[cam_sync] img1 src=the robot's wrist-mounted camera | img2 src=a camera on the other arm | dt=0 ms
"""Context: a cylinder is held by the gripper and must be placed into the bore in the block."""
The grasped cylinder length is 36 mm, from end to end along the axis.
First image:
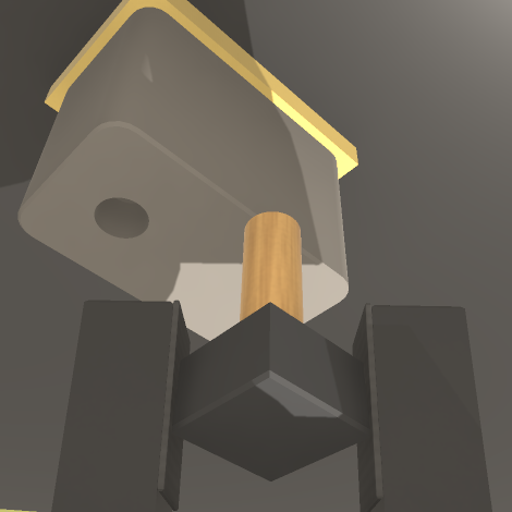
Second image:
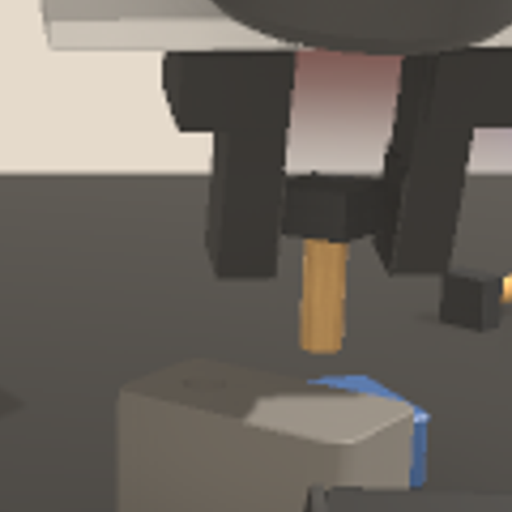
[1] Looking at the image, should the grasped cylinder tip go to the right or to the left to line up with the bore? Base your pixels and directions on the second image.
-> Left

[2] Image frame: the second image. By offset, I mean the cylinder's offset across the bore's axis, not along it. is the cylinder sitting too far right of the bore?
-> yes

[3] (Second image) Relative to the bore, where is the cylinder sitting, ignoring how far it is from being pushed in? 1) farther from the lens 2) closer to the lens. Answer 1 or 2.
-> 1

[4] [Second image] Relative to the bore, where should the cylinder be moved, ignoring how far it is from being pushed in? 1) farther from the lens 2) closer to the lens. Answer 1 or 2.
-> 2

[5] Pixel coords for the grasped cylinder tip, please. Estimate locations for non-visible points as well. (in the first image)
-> [272, 232]

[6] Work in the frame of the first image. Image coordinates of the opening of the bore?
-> [121, 218]

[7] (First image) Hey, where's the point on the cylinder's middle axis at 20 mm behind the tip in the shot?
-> [271, 332]

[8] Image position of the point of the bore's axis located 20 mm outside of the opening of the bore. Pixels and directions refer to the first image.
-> [100, 307]

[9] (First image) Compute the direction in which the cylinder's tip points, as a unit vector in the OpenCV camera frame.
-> [0.05, -0.72, 0.70]

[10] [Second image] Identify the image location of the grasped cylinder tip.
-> [320, 346]

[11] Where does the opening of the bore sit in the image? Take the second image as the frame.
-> [204, 384]

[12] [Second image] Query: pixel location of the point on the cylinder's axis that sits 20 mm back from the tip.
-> [325, 255]

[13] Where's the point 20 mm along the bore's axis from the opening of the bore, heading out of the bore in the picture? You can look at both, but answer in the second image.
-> [206, 292]

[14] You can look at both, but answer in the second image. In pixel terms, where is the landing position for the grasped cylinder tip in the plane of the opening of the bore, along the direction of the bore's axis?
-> [319, 376]

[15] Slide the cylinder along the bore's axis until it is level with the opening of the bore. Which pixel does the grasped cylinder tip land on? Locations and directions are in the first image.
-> [272, 204]

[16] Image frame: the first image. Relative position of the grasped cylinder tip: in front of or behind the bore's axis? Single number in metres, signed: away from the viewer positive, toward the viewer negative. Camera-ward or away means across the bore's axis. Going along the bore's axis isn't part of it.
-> -0.0076

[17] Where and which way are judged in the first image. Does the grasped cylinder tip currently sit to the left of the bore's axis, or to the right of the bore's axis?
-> Right

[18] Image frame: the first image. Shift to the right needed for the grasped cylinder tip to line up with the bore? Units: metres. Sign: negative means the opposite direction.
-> -0.0248
